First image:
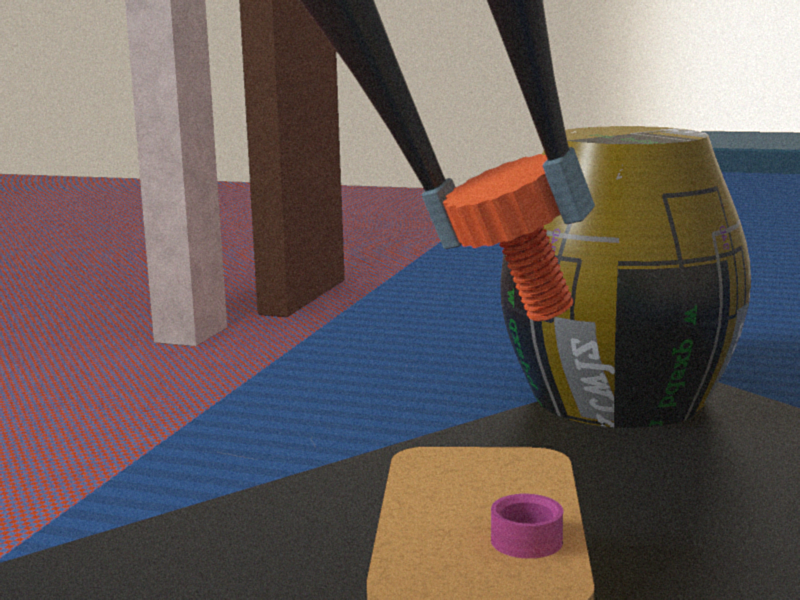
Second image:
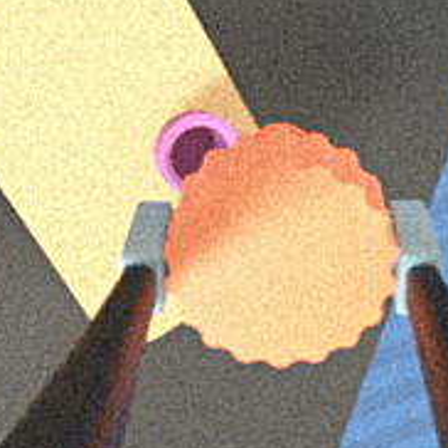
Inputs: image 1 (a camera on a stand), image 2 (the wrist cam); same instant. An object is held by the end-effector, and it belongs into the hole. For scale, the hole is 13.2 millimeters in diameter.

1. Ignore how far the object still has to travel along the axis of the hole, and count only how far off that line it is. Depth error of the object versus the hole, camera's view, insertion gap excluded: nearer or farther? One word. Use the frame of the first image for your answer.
farther
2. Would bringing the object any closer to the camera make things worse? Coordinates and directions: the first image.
No
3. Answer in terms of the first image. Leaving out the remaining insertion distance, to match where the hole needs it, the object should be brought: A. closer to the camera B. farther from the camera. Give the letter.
A
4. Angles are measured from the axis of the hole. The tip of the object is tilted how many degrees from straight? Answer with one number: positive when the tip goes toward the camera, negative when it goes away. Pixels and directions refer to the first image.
-7°
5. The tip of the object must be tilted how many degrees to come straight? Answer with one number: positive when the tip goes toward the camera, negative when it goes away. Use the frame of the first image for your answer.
+7°
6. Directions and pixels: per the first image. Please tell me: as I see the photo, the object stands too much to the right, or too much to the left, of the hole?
Too much to the right
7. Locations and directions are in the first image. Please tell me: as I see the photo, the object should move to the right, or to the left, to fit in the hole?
To the left
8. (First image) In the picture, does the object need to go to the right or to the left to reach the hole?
It needs to go to the left.
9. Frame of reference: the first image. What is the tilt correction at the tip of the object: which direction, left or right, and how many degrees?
Left, 21°
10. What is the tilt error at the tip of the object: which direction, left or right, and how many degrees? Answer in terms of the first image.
Right, 21°
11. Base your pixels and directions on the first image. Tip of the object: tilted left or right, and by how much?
Right by 21°
